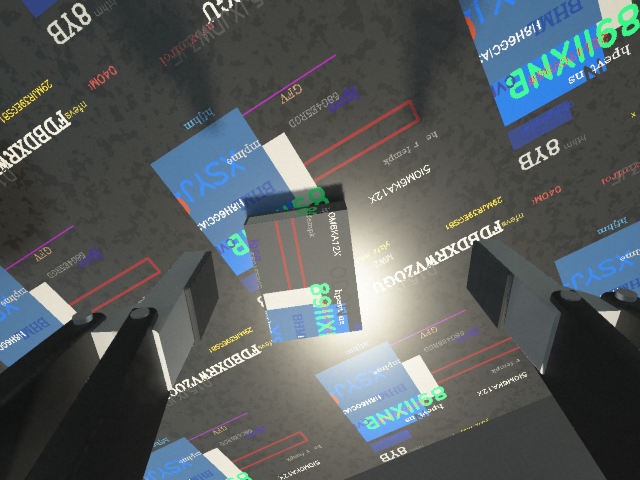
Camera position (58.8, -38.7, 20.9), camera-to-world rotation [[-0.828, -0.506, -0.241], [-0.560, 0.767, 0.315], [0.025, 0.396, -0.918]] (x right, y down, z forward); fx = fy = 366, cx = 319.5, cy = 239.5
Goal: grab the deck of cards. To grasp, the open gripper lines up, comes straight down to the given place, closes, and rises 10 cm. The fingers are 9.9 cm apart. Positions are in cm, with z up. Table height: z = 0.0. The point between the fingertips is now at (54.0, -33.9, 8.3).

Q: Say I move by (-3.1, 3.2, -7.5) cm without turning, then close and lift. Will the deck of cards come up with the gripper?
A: No.

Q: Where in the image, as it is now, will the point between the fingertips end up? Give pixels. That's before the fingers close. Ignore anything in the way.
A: (343, 275)

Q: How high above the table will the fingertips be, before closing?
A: 0.8 cm
